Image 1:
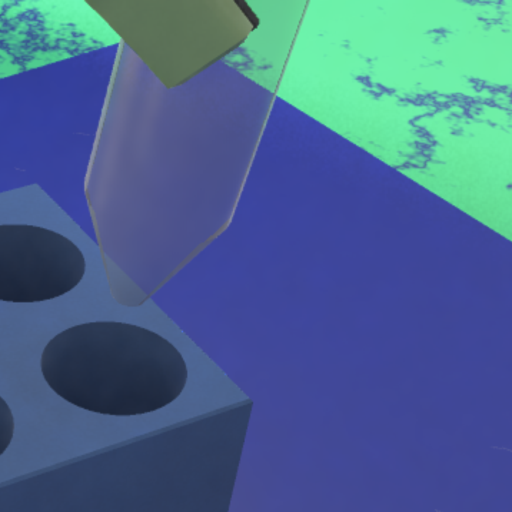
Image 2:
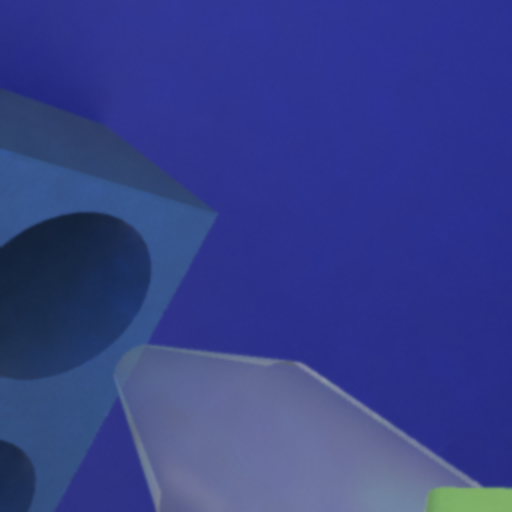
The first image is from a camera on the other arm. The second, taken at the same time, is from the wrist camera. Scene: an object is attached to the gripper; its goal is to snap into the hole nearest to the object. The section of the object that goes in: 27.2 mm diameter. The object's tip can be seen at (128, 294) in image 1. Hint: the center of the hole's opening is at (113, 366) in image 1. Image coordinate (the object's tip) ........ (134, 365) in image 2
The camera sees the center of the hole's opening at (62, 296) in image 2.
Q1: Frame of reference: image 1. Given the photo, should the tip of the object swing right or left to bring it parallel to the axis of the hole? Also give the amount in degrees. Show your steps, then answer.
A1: Tip at (128, 294)
30 mm back along its center line: (166, 171)
If it were straight, that would be at (147, 161)
The difference has a component of 19.9 px right
At about 5.7 px/mm, that's 19.9 / 5.7 = 3.5 mm
Its back end leans asin(3.5 / 30) = 7° that way, so its tip points left
Final answer: right, 7°

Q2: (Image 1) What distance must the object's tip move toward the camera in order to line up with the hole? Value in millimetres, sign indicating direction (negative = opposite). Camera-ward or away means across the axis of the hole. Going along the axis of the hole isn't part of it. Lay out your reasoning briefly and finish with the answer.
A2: Image 1: tip at (128, 294), hole at (113, 366)
Image 2: tip at (134, 365), hole at (62, 296)
Let g be the gap along the axis, d the offset away from image 1's camera, and s the offset to the right in image 1
s ≈ 1.0 mm
In image 1 it looks 14.2 mm out along the axis: 0.77 g + 0.64 d = 14.2
In image 2 it looks 14.4 mm out along the axis: 0.64 g - 0.76 d + 0.1 s = 14.4
Solving: g = 20.0 mm, d = -1.9 mm
Final answer: -1.9

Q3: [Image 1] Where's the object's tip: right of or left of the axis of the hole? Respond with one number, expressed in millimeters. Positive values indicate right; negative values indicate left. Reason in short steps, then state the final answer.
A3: Tip at (128, 294), hole at (113, 366)
Gap along the axis ≈ 20.1 mm
Pushed straight in, it lands at (117, 373)
Its miss has a component of 4.8 px right
Scale that way ≈ 4.99 px/mm
Offset = 4.8 / 4.99 = 1.0 mm
Final answer: 1.0

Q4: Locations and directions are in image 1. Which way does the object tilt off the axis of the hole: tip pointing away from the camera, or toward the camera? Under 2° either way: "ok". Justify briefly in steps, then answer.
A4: Tip at (128, 294)
30 mm back along its center line: (166, 171)
If it were straight, that would be at (147, 161)
The difference has a component of 6.7 px toward the camera
At about 2.99 px/mm, that's 6.7 / 2.99 = 2.2 mm
Its back end leans asin(2.2 / 30) = 4° that way, so its tip points away from the camera
Final answer: away
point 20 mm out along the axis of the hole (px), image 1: (124, 288)
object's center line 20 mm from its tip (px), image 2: (224, 435)
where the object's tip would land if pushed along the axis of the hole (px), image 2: (73, 300)

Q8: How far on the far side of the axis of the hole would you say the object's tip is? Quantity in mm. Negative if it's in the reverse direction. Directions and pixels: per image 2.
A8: 2.0

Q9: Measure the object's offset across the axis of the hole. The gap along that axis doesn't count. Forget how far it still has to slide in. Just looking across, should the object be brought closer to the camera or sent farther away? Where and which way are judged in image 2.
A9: closer

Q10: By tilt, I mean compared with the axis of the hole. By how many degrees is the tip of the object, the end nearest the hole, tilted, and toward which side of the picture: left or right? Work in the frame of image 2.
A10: 6° to the left

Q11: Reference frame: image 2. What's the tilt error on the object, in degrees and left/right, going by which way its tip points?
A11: 6° left
